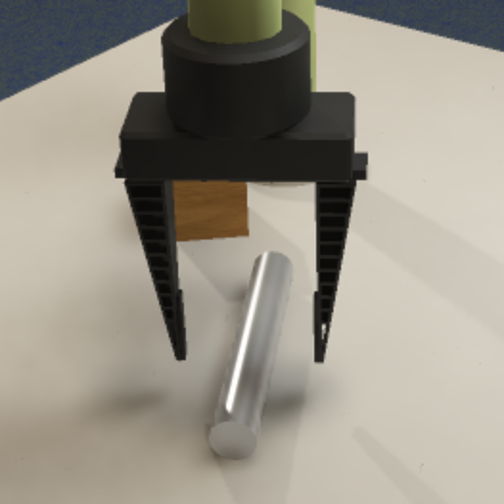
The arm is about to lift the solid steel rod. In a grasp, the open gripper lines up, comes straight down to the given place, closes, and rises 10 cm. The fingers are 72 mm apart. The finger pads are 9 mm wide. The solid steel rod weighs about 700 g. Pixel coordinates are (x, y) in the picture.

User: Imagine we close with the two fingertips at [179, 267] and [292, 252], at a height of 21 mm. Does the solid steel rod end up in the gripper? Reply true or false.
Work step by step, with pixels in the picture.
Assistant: Way in: clear.
The fingers overlap it by 5 mm from their tips.
They only catch its edge, so the first finger pushes it aside.
Answer: false
